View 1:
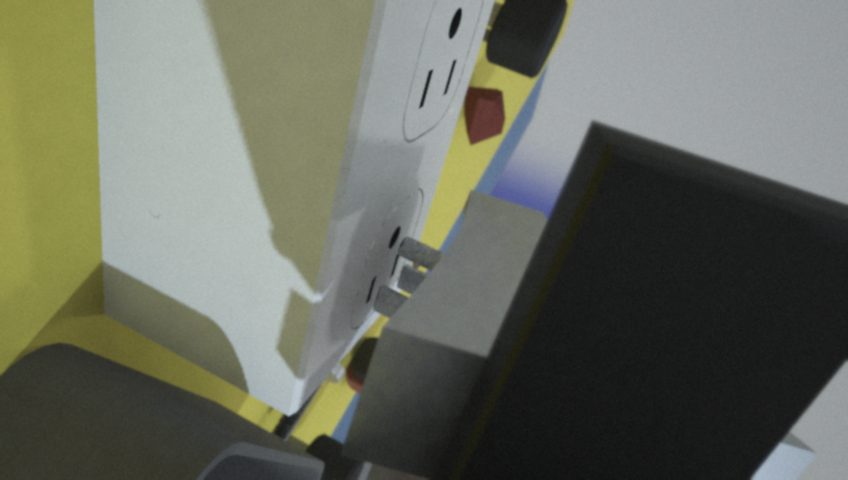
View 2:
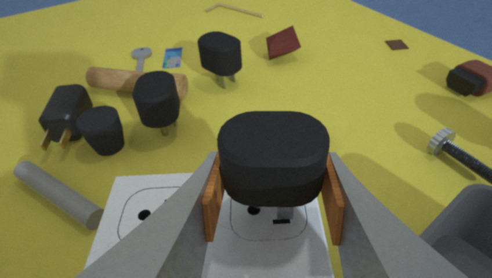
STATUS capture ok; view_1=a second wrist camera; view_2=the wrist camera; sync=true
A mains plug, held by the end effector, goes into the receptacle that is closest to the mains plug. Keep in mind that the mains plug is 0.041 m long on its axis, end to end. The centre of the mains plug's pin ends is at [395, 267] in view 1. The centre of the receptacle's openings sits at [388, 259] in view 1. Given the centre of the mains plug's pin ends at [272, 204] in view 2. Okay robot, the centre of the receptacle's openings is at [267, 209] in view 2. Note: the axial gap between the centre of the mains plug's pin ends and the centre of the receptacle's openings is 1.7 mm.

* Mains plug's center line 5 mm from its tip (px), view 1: [414, 276]
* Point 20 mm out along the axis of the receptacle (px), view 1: [469, 297]
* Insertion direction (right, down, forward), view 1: [-0.89, -0.41, 0.19]
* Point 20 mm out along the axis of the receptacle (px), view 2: [267, 178]
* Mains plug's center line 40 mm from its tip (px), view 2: [272, 135]
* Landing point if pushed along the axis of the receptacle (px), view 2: [272, 206]
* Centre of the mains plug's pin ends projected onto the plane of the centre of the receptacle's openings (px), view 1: [388, 264]
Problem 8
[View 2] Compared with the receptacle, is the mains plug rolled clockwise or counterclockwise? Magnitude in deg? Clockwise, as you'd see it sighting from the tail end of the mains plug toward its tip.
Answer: Clockwise, 5°
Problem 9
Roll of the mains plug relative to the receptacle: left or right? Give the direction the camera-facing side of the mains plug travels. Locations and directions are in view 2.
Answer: Left
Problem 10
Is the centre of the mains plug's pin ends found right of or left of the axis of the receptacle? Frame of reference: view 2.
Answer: Right
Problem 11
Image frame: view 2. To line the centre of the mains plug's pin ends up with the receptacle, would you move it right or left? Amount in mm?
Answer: Left, 1.9 mm
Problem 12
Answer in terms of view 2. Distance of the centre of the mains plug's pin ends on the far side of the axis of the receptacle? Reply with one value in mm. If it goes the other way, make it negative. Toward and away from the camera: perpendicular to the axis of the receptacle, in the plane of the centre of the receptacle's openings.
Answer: 1.1
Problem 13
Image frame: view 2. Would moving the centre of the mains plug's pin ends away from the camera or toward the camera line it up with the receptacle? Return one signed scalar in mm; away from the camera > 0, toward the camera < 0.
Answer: -1.1
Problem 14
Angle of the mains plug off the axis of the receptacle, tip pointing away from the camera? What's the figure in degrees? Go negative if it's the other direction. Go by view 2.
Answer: 1
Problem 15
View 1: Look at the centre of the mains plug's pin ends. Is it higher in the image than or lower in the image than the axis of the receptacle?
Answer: Lower
